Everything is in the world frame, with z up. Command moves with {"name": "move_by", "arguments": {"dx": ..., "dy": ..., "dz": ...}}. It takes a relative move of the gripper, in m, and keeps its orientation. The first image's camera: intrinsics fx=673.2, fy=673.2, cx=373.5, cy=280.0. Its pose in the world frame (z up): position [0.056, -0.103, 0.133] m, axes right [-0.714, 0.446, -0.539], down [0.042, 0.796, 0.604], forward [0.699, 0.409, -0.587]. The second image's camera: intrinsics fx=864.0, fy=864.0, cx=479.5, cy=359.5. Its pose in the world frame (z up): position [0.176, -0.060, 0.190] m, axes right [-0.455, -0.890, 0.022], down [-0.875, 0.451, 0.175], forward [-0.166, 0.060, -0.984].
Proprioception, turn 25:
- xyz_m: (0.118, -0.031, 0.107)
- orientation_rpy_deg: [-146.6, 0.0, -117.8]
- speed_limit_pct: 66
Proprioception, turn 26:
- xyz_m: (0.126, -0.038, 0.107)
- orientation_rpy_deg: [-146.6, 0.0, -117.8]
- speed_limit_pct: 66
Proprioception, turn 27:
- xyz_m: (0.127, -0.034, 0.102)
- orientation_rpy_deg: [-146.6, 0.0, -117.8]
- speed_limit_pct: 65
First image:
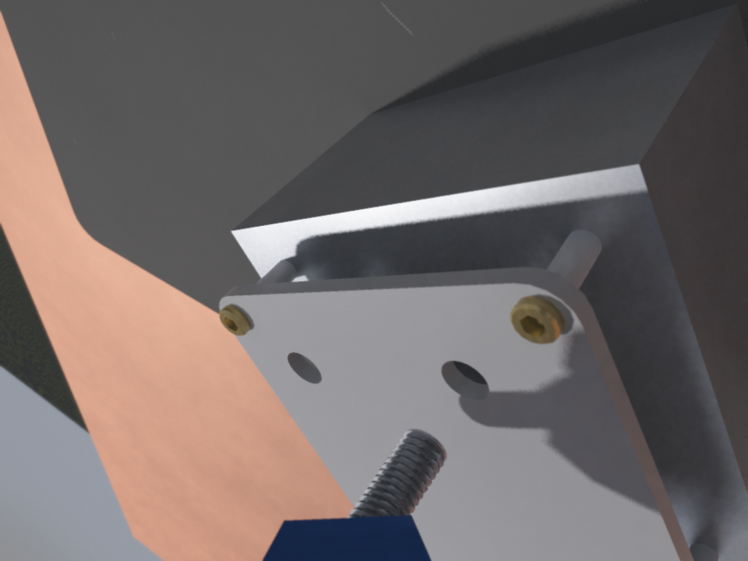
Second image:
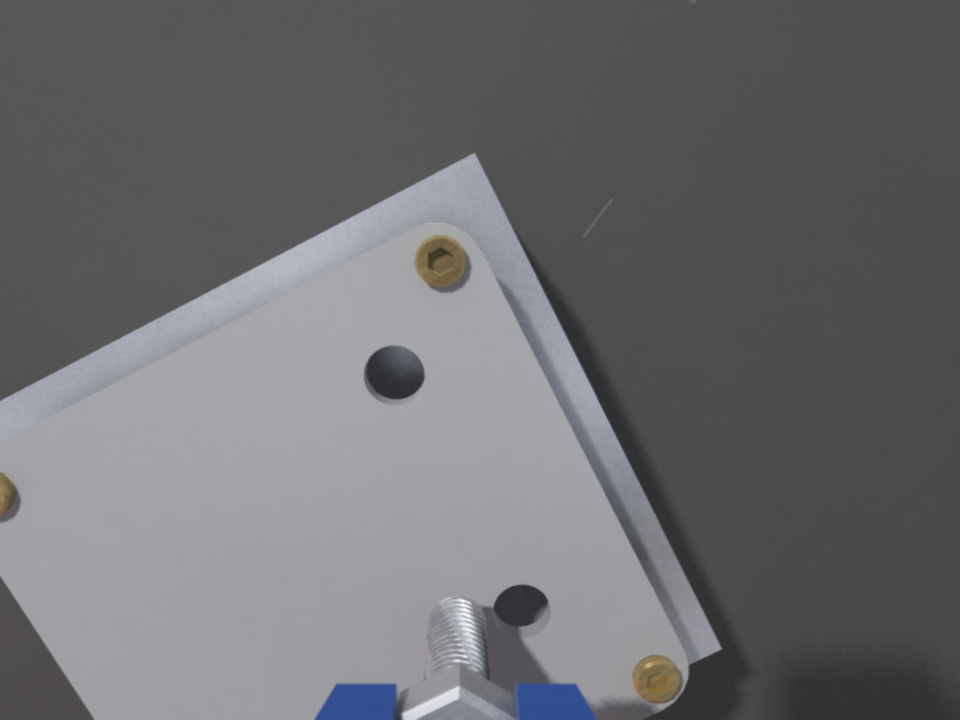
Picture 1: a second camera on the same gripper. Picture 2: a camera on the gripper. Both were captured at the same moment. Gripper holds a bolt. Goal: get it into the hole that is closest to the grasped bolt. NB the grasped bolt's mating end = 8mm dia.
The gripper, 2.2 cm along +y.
{"name": "move_by", "arguments": {"dx": 0.000, "dy": 0.022, "dz": 0.000}}
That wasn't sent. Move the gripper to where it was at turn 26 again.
{"name": "move_by", "arguments": {"dx": -0.001, "dy": -0.004, "dz": 0.005}}
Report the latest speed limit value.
65%
